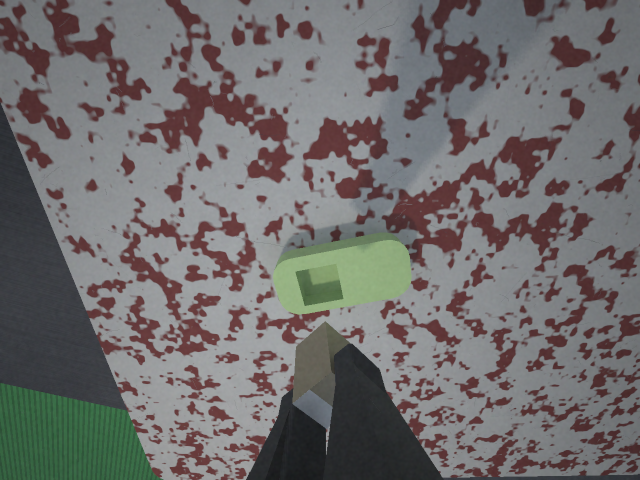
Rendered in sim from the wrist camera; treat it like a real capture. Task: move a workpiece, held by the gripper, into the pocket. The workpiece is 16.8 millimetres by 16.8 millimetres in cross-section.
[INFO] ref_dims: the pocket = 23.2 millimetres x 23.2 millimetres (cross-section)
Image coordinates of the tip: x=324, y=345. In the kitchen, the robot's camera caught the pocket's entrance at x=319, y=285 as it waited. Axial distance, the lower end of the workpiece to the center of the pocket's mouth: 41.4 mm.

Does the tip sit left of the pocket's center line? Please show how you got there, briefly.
Tip at x=324, y=345, pocket at x=319, y=285
Gap along the axis ≈ 41.4 mm
Pushed straight in, it lands at x=322, y=291
Its miss has a component of 2.9 px right
Scale that way ≈ 1.75 px/mm
Offset = 2.9 / 1.75 = 1.7 mm
Final answer: no

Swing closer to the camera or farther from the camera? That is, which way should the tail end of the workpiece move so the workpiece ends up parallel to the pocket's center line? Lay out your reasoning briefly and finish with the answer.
If it were straight, the workpiece would be seen about 44° from end-on
It's seen about 39° from end-on
Its tail end leans 44 - 39 = 5° closer to the camera, so its tip points farther from the camera
Final answer: farther

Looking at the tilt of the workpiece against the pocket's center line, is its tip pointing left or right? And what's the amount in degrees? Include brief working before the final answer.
Tip at x=324, y=345
20 mm back along its center line: x=328, y=386
If it were straight, that would be at x=326, y=390
The difference has a component of 2.7 px right
At about 2.95 px/mm, that's 2.7 / 2.95 = 0.9 mm
Its tail end leans asin(0.9 / 20) = 3° that way, so its tip points left
Final answer: left, 3°

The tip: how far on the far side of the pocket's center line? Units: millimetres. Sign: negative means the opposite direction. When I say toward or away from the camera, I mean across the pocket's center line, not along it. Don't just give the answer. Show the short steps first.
Tip at x=324, y=345, pocket at x=319, y=285
Gap along the axis ≈ 41.4 mm
Pushed straight in, it lands at x=322, y=291
Its miss has a component of 6.1 px farther from the camera
Scale that way ≈ 1.52 px/mm
Offset = 6.1 / 1.52 = 4.0 mm
Final answer: 4.0

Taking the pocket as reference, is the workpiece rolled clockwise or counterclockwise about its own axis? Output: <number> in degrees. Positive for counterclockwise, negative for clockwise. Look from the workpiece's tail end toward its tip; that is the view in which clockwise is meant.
32
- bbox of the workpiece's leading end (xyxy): [295, 321, 353, 369]
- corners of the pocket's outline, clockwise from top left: x=295, y=271, x=336, y=263, x=343, y=299, x=304, y=306
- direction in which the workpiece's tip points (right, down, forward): [-0.05, -0.27, 0.96]
